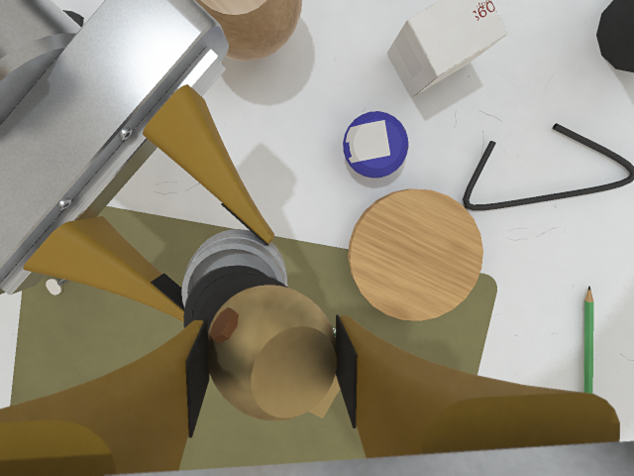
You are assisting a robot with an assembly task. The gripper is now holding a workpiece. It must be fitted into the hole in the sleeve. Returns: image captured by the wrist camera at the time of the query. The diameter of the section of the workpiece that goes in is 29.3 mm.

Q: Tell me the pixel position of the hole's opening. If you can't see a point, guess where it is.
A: (233, 293)
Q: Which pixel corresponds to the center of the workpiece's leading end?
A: (227, 307)
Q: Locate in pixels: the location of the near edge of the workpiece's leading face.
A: (236, 267)
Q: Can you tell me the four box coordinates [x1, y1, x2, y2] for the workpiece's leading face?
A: [185, 267, 265, 346]
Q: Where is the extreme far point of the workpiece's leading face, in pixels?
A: (218, 346)
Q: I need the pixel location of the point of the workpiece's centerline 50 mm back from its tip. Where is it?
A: (285, 362)
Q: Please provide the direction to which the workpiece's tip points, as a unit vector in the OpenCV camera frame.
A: [-0.46, -0.11, 0.88]
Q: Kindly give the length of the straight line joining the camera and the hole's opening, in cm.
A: 15.9 cm
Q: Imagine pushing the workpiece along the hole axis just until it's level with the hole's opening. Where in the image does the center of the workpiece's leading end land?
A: (230, 296)
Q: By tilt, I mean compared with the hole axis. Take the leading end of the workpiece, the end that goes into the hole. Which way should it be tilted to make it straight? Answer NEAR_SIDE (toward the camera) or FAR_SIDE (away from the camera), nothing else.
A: NEAR_SIDE
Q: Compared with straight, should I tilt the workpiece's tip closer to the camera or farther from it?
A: Closer to the camera.
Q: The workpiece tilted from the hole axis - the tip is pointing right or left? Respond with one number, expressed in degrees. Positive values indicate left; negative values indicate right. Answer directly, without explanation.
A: 20
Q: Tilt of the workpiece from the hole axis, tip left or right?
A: left
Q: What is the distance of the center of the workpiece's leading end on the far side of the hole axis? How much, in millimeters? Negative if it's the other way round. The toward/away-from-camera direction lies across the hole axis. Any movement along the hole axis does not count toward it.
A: 1.6
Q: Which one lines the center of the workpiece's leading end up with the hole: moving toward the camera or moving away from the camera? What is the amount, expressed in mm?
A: toward, 1.6 mm
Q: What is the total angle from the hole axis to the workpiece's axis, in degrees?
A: 22°
